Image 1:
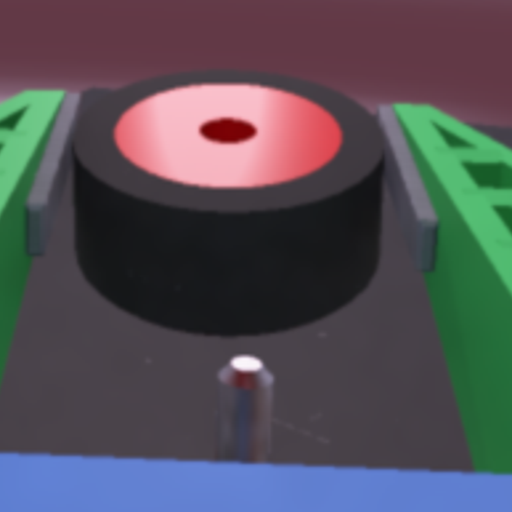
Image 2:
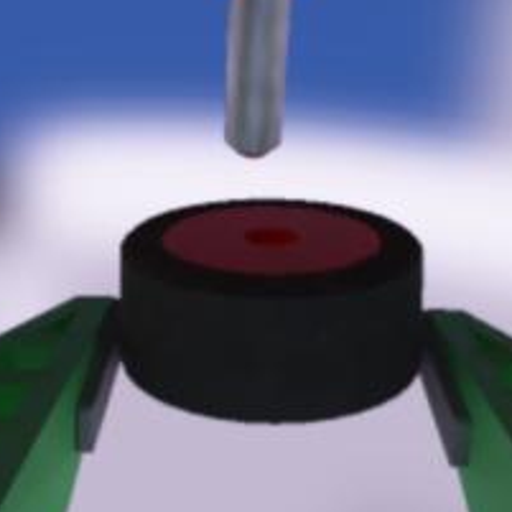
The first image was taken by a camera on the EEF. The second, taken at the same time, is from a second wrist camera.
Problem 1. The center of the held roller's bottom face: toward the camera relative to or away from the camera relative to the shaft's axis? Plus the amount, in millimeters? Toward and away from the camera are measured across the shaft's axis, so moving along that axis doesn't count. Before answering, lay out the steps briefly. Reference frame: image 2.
Image 2: leading end at x=271, y=236, shaft at x=252, y=152
Image 1: leading end at x=227, y=244, shaft at x=246, y=363
Let g be the gap along the axis, d the offset away from image 2's camera, and s the offset to the right in image 2
s ≈ 2.8 mm
In image 2 it looks 9.9 mm out along the axis: 0.88 g - 0.47 d + 0.01 s = 9.9
In image 1 it looks 12.6 mm out along the axis: 0.93 g + 0.37 d - 0.03 s = 12.6
Solving: g = 12.6 mm, d = 2.6 mm
=> Away, 2.6 mm
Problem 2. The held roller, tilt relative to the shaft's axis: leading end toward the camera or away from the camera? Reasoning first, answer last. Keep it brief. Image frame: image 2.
Leading end at x=271, y=236
10 mm back along its center line: x=270, y=316
If it were straight, that would be at x=266, y=305
The difference has a component of 12.6 px toward the camera
At about 4.99 px/mm, that's 12.6 / 4.99 = 2.5 mm
Its rear end leans asin(2.5 / 10) = 14° that way, so its leading end points away from the camera
=> Away
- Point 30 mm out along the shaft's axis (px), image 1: x=259, y=101
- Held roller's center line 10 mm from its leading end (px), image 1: x=227, y=166
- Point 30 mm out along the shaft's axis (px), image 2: x=240, y=366
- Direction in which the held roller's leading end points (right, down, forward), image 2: [0.00, -0.99, -0.16]
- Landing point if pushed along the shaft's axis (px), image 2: x=277, y=142
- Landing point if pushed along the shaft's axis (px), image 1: x=221, y=352
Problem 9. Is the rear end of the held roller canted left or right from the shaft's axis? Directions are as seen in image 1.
Left
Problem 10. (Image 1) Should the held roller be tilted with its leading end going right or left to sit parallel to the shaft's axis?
Left
